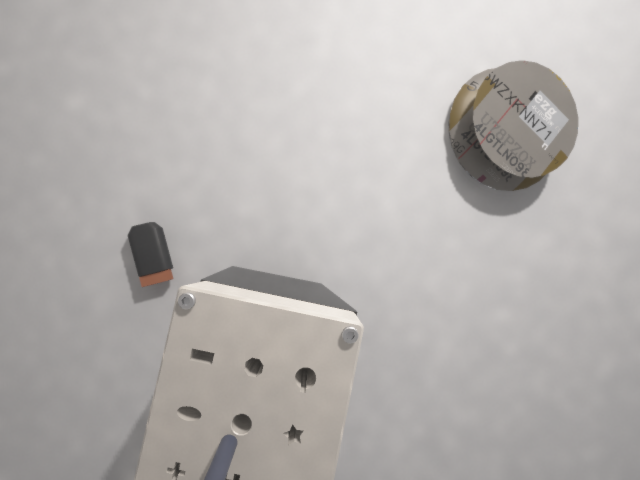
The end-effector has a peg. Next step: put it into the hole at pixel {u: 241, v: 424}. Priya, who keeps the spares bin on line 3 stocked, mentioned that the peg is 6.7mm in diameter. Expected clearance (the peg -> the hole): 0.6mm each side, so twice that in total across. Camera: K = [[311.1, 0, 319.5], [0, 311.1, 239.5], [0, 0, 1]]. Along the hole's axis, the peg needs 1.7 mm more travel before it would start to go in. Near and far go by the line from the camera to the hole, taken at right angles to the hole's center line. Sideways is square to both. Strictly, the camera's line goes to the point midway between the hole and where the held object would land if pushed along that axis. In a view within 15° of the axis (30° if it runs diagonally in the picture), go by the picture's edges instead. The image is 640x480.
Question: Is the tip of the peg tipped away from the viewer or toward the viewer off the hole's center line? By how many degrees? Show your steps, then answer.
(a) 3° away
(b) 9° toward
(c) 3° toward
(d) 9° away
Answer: If it were straight, the peg would be seen about 33° from end-on
It's seen about 36° from end-on
Its rear end leans 36 - 33 = 3° away from the viewer, so its tip points toward the viewer
Answer: c
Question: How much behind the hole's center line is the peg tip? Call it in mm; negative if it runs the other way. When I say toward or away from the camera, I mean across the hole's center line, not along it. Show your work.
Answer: Tip at (229, 442), hole at (241, 424)
Gap along the axis ≈ 1.7 mm
Pushed straight in, it lands at (230, 440)
Its miss has a component of 19.1 px away from the viewer
Scale that way ≈ 2.55 px/mm
Offset = 19.1 / 2.55 = 7.5 mm
Answer: 7.5
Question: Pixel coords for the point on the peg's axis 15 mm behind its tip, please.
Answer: (217, 471)
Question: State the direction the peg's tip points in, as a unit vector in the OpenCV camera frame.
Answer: [-0.03, -0.02, 1.00]
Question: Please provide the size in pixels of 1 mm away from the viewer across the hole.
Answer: 2.5
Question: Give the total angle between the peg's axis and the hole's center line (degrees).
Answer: 4°
